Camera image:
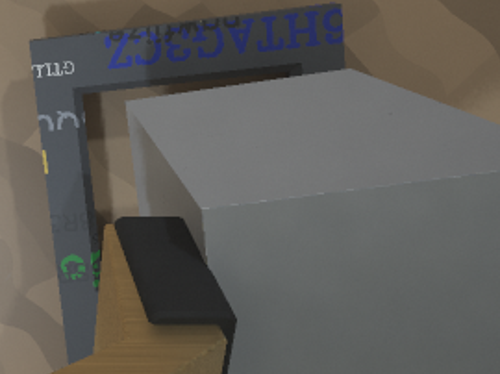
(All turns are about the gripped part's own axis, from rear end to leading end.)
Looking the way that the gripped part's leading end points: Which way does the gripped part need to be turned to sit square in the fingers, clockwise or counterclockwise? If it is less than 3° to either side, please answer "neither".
Clockwise

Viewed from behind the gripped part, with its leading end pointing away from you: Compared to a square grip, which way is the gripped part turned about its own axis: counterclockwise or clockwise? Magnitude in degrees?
10° counterclockwise

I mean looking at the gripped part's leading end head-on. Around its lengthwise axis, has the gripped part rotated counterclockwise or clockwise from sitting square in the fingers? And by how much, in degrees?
10° clockwise

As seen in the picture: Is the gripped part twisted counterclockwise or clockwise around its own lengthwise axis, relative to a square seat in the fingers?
Counterclockwise

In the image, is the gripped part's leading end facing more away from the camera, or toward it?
Away
